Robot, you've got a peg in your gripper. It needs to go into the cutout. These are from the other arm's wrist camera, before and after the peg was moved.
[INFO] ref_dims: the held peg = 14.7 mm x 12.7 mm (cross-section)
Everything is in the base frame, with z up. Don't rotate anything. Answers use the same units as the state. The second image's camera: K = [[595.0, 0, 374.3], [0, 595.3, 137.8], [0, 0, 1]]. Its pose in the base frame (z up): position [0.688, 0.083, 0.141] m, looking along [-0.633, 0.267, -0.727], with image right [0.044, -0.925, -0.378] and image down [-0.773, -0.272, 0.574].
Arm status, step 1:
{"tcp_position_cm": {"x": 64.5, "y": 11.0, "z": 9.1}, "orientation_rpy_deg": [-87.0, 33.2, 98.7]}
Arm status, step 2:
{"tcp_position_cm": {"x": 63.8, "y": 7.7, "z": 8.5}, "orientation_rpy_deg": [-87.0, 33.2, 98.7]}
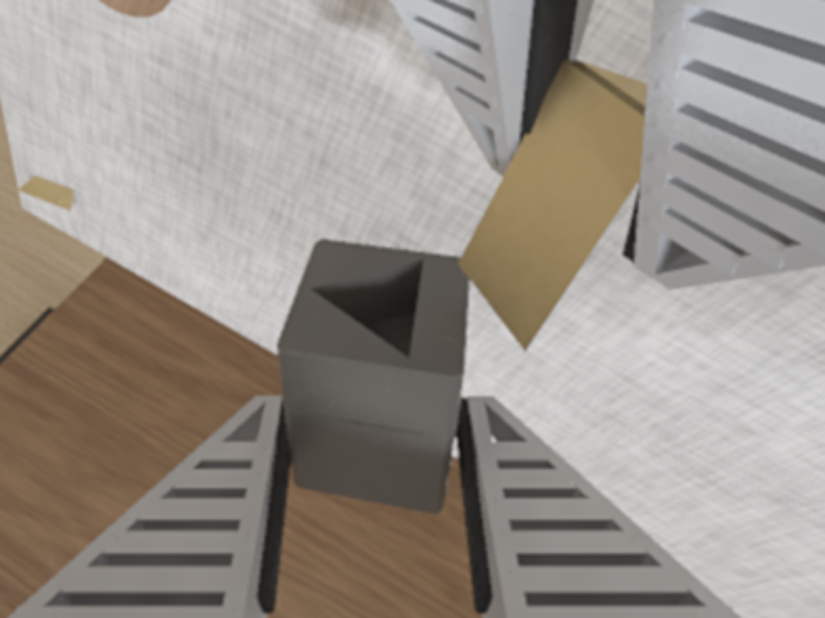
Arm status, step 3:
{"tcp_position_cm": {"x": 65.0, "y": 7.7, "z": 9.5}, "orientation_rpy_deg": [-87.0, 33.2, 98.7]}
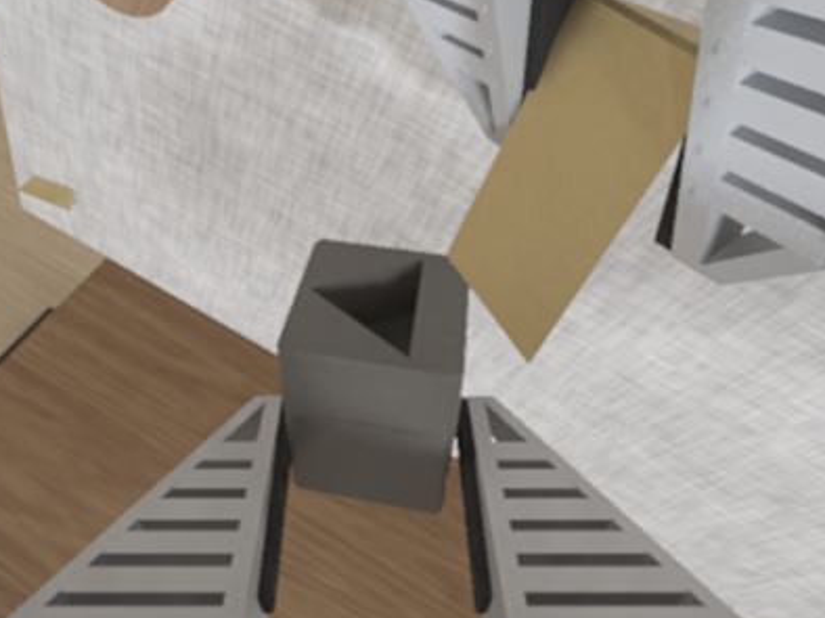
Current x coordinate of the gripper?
65.0 cm
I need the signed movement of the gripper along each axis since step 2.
{"x": 1.2, "y": 0.0, "z": 1.0}
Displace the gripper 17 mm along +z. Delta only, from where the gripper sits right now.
{"x": 0.0, "y": 0.0, "z": 1.7}
